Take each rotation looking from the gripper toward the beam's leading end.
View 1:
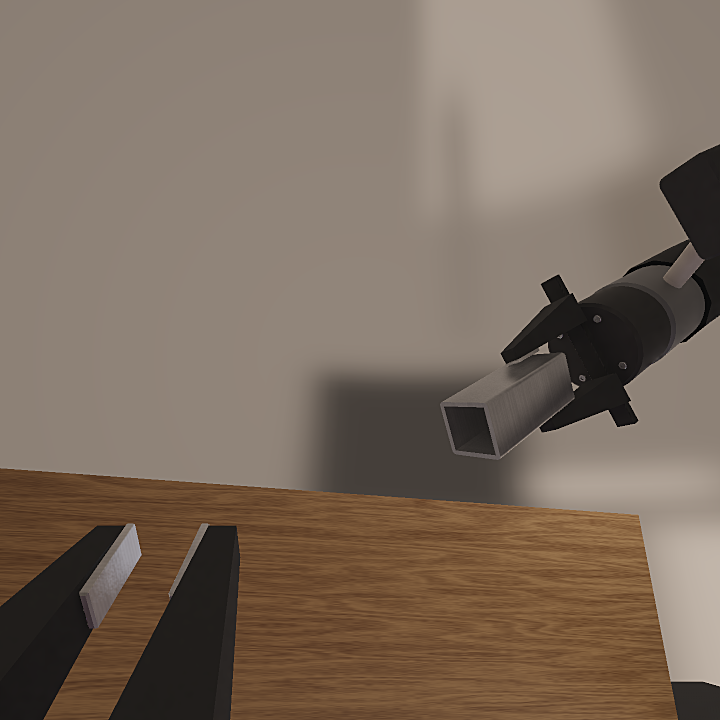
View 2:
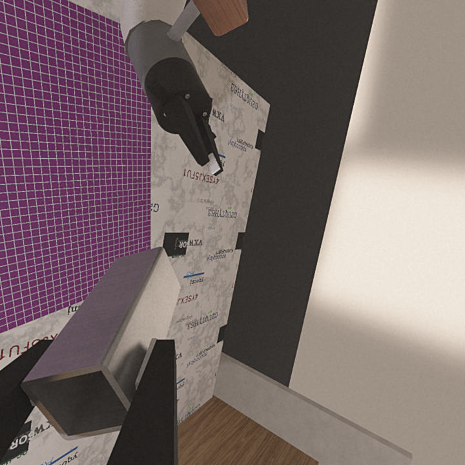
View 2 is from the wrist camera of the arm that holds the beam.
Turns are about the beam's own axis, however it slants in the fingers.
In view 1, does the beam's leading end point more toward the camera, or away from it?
Toward

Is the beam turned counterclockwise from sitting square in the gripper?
Yes

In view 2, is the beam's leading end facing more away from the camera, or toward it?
Away

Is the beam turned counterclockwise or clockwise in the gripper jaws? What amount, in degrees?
16° counterclockwise
